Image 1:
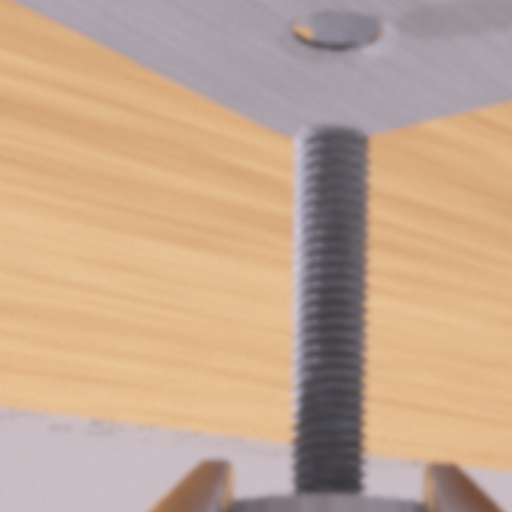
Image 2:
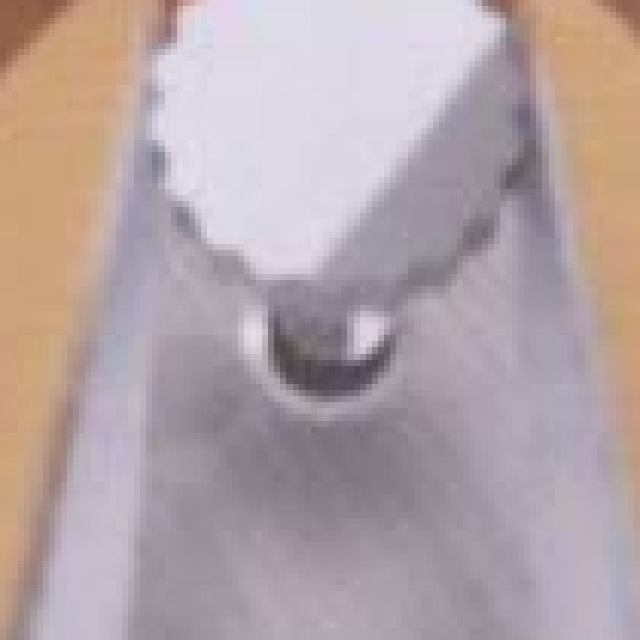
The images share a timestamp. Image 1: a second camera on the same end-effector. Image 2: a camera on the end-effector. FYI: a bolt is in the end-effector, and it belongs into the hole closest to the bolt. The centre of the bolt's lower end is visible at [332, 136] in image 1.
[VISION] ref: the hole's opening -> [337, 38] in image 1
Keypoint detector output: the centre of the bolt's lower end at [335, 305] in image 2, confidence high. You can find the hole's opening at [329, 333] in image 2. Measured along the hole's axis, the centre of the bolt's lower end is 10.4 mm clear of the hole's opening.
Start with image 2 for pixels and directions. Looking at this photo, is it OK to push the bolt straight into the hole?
Yes. It's lined up and straight, so slide it straight in.
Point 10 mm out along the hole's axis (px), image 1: [336, 133]
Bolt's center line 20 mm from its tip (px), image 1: [330, 329]
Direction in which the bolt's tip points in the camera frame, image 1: [0.01, -1.00, 0.08]
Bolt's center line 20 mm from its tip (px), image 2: [336, 231]
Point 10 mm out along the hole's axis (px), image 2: [329, 302]
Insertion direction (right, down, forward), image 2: [0.01, 0.31, 0.95]
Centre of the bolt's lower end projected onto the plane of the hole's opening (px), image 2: [335, 338]
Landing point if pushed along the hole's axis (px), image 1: [333, 37]
